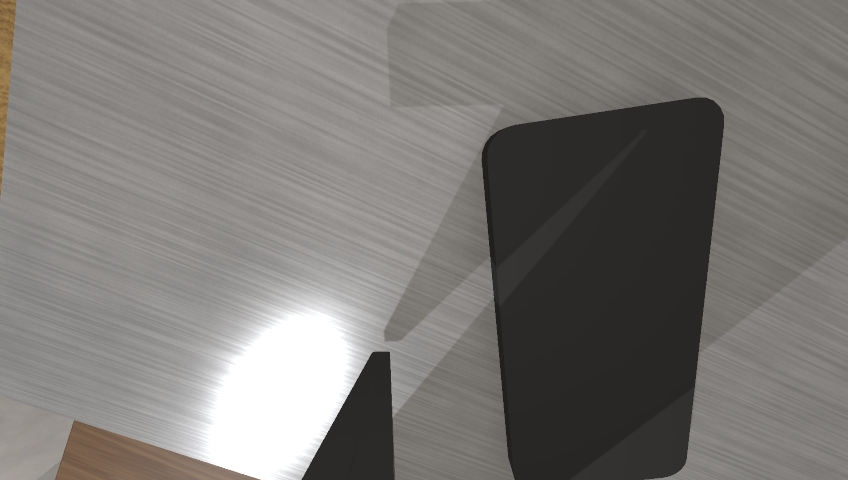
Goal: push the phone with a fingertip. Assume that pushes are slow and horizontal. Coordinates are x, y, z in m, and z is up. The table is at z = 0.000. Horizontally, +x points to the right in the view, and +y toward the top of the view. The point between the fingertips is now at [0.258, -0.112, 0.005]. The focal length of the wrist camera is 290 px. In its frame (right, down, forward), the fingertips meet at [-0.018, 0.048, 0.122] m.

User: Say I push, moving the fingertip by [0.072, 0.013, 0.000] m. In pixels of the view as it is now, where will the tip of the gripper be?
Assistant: [558, 328]

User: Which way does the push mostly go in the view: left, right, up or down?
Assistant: right

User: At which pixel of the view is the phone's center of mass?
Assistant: [594, 324]

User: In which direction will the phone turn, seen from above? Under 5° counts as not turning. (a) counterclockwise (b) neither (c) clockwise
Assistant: b
